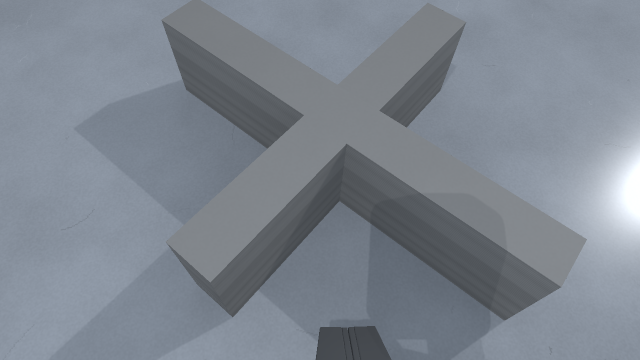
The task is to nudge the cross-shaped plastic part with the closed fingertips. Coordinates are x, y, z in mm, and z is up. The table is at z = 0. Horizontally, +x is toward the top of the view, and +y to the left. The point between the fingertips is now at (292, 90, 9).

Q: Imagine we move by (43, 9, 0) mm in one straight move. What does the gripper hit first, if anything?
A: The cross-shaped plastic part
